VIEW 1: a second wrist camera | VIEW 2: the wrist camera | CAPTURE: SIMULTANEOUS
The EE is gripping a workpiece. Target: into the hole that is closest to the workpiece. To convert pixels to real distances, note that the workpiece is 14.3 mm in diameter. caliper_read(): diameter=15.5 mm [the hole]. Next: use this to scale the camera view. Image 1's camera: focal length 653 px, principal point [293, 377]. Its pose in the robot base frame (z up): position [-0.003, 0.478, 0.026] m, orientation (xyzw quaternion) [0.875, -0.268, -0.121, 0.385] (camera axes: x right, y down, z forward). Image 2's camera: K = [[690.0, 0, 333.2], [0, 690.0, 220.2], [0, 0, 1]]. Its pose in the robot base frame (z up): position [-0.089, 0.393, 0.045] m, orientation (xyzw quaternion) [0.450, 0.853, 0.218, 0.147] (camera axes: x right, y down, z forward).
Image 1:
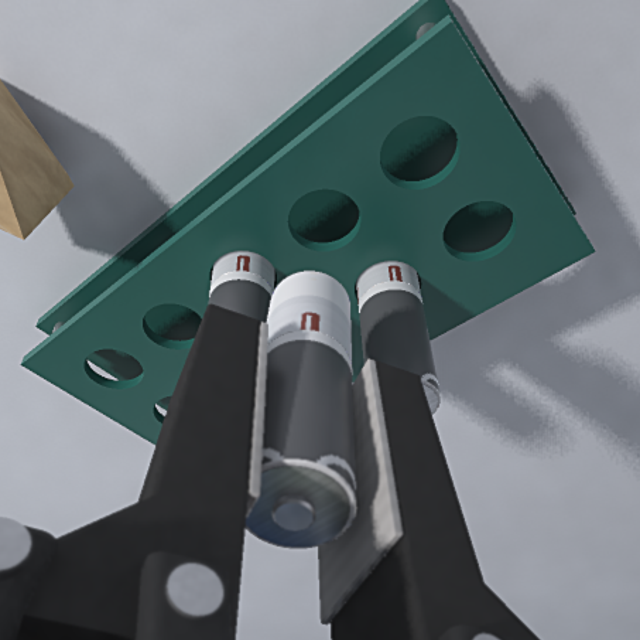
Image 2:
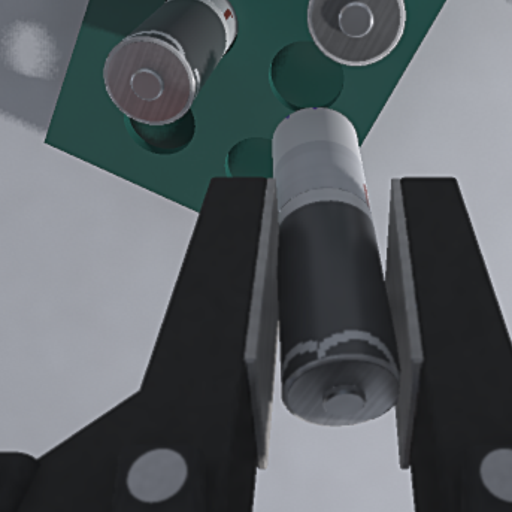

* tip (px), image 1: [310, 307]
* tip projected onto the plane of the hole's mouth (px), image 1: [308, 211]
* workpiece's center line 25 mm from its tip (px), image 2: [326, 244]
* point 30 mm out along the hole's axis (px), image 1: [328, 317]
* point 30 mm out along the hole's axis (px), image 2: [290, 136]
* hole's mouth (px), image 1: [324, 221]
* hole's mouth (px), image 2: [306, 78]
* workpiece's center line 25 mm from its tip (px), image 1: [304, 386]
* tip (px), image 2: [314, 142]
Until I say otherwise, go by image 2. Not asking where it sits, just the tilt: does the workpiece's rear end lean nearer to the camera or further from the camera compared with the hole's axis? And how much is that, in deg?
10° further
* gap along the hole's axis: 30 mm
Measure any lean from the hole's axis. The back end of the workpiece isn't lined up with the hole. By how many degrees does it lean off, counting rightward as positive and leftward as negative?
+11°
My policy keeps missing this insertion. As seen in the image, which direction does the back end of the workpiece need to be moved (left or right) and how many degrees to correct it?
Left, 11 degrees
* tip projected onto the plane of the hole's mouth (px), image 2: [326, 82]
